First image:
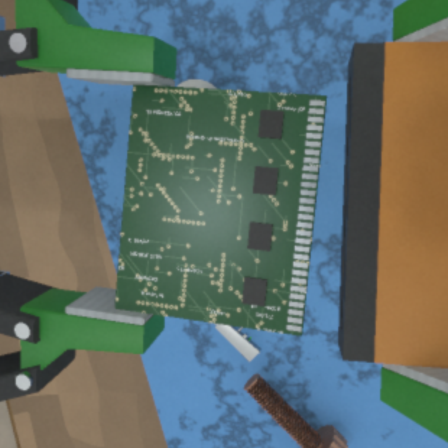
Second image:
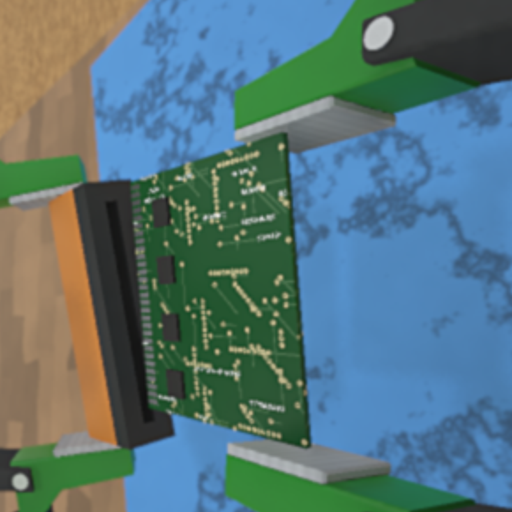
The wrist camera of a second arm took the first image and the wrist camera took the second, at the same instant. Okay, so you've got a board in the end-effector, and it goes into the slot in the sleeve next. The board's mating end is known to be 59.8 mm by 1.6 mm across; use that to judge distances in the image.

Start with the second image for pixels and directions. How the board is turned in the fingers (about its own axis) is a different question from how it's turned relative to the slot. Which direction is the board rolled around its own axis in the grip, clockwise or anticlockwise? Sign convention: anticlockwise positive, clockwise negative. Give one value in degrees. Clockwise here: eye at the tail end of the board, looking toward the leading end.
7.9
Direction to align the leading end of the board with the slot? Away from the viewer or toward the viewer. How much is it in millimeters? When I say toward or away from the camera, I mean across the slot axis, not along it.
away, 0.4 mm
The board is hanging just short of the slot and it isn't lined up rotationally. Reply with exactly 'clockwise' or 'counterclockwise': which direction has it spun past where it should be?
clockwise
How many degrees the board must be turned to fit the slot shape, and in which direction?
3.5° counterclockwise
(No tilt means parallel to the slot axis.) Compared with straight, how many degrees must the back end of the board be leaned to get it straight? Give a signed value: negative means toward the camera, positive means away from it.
-2.4°
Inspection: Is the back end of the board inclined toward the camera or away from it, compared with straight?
The back end is inclined 2.4° away from the camera.
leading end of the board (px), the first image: x=314, y=217
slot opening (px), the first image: x=345, y=202
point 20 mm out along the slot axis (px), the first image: x=264, y=199
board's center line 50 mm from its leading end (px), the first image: x=125, y=197
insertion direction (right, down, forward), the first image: [0.99, 0.04, -0.14]
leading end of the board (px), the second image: x=141, y=295
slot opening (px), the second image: x=130, y=311
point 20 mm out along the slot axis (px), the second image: x=173, y=307
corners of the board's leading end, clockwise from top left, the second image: x=130, y=185, x=135, y=185, x=153, y=403, x=148, y=404
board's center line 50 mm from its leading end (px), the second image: x=296, y=291
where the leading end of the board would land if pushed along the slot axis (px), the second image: x=127, y=297
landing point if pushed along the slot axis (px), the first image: x=345, y=218
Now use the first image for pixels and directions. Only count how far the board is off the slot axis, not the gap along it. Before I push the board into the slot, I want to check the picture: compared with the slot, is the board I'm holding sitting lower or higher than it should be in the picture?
lower
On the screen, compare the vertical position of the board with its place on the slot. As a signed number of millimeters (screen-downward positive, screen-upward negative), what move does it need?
-4.0 mm
